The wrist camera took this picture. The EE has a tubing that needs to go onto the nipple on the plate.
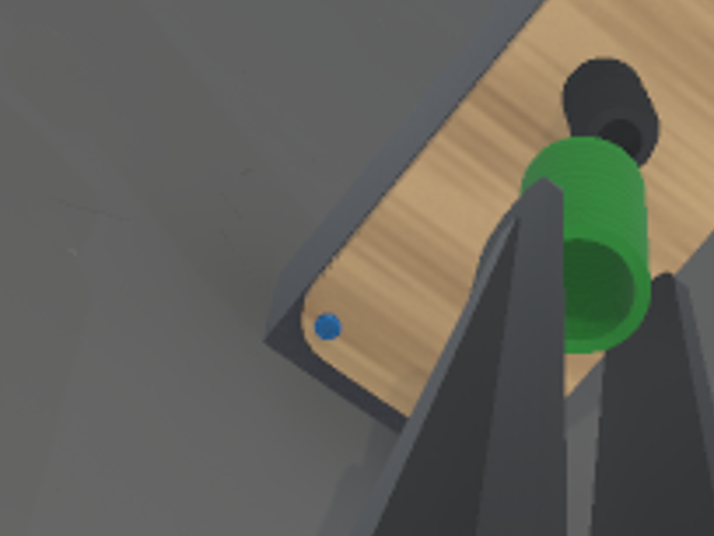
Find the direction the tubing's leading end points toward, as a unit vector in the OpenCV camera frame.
[0.00, -0.26, 0.97]
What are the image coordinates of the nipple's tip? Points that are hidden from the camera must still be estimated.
(619, 141)
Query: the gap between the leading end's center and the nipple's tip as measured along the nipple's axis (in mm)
8.3 mm
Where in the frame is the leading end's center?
(583, 194)
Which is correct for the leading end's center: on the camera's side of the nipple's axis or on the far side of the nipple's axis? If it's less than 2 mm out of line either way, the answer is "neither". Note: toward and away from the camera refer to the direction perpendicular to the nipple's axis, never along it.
Far side
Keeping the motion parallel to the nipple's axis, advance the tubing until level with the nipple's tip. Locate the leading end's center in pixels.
(577, 173)
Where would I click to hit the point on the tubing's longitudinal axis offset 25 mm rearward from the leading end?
(579, 275)
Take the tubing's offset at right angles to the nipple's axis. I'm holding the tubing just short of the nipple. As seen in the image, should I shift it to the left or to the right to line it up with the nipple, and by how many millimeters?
To the right, 6.9 mm
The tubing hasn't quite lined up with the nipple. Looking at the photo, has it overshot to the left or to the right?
It has overshot to the left.
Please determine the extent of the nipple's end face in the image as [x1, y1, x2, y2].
[584, 106, 655, 174]
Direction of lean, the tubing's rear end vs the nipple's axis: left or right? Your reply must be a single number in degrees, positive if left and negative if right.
7
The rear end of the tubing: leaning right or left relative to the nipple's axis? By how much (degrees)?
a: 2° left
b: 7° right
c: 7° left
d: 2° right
c
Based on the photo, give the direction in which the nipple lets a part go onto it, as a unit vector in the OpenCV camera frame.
[-0.11, -0.22, 0.97]
